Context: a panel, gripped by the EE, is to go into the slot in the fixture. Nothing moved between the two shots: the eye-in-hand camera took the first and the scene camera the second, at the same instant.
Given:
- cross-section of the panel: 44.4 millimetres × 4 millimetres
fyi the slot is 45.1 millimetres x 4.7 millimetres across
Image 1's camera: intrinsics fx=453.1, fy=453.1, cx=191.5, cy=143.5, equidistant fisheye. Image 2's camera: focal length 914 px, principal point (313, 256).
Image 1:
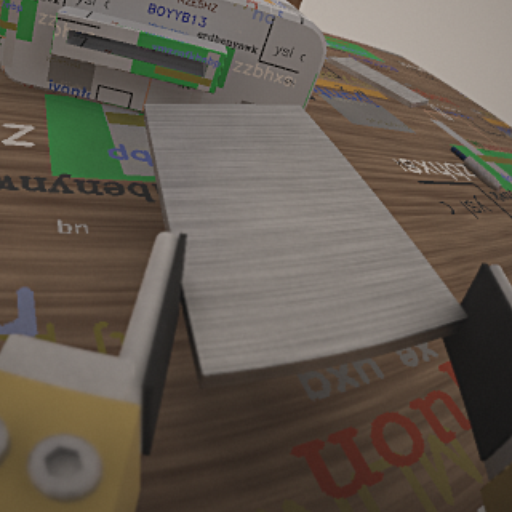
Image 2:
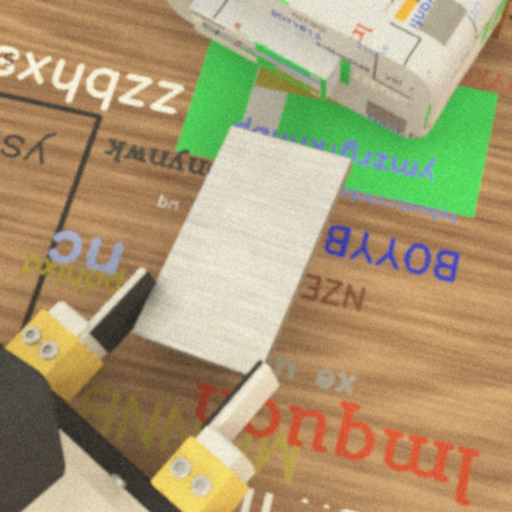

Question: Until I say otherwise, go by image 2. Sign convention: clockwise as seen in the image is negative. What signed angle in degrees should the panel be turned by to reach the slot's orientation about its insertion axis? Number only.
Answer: -11.0
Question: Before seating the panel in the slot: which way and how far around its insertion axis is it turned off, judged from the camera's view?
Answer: counterclockwise 11.0°
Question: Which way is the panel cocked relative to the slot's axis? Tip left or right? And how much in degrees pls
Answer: 8.9° left
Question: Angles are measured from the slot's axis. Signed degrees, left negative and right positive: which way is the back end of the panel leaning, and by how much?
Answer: +8.9°
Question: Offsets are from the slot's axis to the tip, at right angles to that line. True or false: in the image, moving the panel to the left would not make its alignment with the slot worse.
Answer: True
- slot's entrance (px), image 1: (136, 52)
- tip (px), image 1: (224, 110)
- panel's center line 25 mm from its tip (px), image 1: (250, 158)
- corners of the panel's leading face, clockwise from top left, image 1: (144, 103), (299, 104), (297, 117), (143, 117)
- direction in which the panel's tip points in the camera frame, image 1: [-0.18, -0.50, 0.85]
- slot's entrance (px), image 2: (257, 54)
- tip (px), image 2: (291, 144)
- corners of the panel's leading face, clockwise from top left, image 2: (231, 125), (351, 158), (353, 164), (234, 131)
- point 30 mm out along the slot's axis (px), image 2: (210, 120)
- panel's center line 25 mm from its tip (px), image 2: (262, 208)
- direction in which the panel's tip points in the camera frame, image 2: [0.37, -0.87, 0.31]
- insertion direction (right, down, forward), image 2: [0.52, -0.81, 0.29]
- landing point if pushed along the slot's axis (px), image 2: (325, 95)
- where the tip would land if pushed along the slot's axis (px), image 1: (218, 82)
